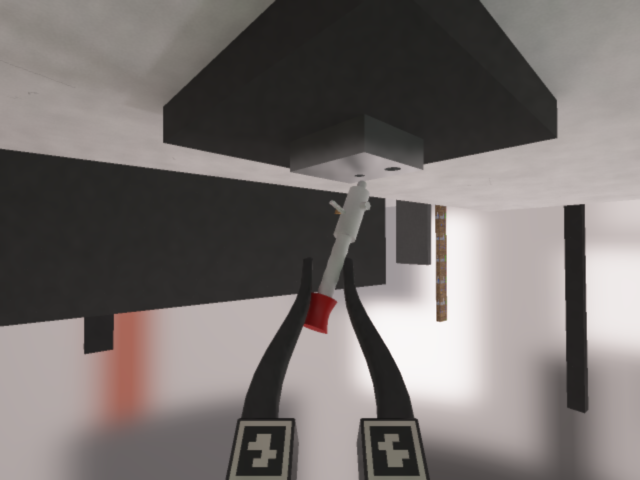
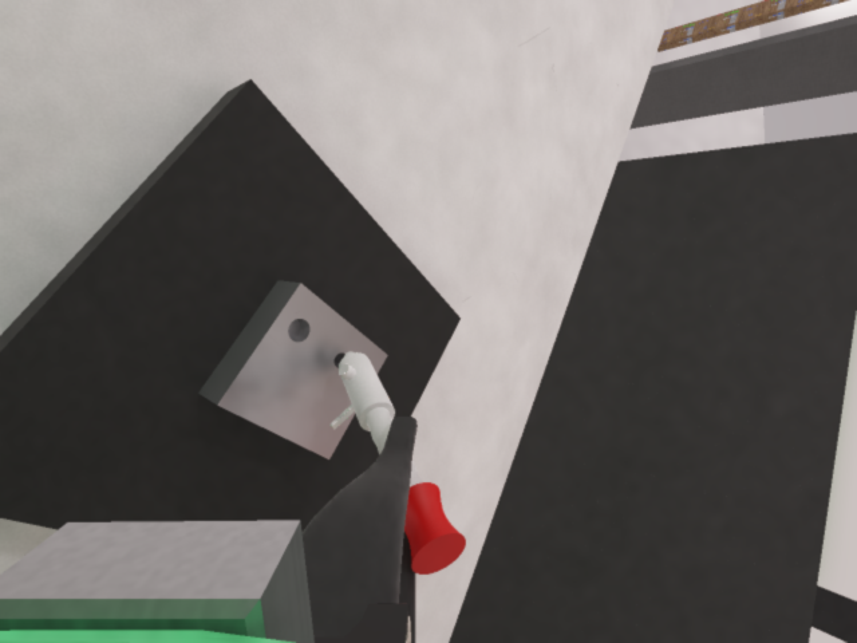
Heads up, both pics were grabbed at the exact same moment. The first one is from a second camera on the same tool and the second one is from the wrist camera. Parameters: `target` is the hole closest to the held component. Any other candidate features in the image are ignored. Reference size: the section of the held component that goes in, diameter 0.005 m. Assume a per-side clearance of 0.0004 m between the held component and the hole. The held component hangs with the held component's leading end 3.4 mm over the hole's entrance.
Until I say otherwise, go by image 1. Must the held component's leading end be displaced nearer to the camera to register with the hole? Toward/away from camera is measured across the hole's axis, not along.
Yes
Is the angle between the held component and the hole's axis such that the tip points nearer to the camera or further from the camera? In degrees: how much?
Further, 24.5 deg
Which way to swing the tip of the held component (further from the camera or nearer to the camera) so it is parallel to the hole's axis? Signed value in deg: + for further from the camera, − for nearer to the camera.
-24.5
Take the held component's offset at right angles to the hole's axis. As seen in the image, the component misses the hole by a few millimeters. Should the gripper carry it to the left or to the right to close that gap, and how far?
To the left, 1.6 mm
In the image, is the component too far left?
No
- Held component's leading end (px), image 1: (362, 182)
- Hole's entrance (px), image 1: (359, 175)
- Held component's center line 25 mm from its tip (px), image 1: (349, 222)
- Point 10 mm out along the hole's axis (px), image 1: (359, 194)
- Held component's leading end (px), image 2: (349, 356)
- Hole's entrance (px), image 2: (340, 360)
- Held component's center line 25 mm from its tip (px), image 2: (369, 398)
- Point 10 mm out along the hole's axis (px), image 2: (357, 365)
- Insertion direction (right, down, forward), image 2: [-0.74, -0.12, 0.67]
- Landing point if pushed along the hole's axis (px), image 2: (344, 354)
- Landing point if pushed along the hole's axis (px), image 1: (362, 176)
